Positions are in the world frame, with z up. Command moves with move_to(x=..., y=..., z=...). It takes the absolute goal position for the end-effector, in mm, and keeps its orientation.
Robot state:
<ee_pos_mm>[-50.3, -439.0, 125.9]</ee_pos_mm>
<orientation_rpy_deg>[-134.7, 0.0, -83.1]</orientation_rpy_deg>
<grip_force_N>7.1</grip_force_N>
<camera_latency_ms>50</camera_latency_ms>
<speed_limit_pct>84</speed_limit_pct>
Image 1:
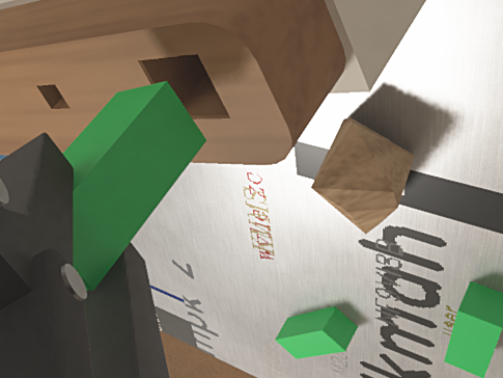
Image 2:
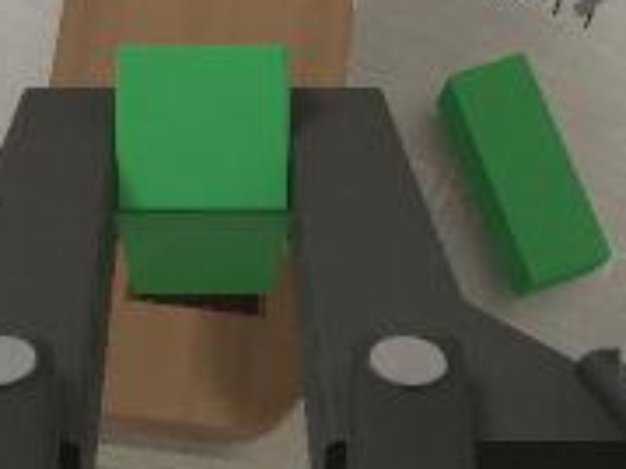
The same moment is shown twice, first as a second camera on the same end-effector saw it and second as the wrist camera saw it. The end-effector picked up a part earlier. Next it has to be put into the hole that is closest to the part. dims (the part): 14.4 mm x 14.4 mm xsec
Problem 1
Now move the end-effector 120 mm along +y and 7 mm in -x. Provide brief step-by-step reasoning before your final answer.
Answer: Now at [-50.3, -439.0, 125.9]
Move by [-7.0, 120.0, 0.0]
x: -50.3 - 7.0 = -57.3
y: -439.0 + 120.0 = -319.0
z: 125.9 + 0.0 = 125.9
So: move_to(x=-57.3, y=-319.0, z=125.9)
